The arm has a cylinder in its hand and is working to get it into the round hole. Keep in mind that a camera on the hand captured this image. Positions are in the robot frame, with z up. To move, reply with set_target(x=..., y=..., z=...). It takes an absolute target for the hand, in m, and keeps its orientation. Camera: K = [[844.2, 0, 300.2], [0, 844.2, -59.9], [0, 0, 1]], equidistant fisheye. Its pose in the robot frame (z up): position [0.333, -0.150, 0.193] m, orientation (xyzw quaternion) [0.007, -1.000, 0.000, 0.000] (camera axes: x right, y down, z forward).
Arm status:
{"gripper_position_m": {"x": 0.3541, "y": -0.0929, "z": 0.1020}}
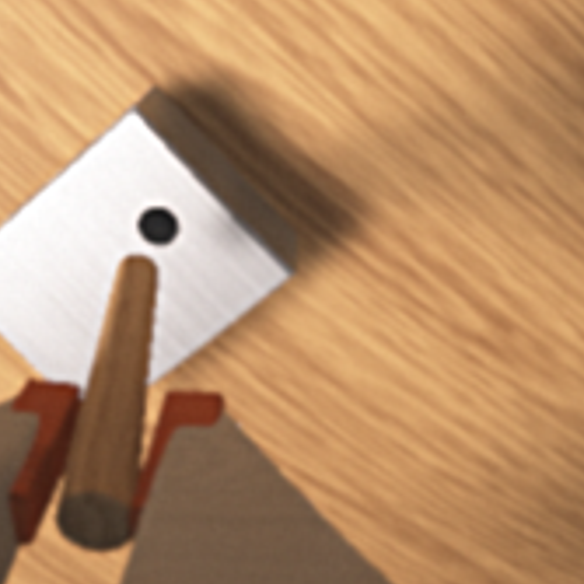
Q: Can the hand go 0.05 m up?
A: set_target(x=0.3541, y=-0.0929, z=0.1520)

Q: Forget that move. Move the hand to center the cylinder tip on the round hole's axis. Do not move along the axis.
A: set_target(x=0.3541, y=-0.0938, z=0.1020)
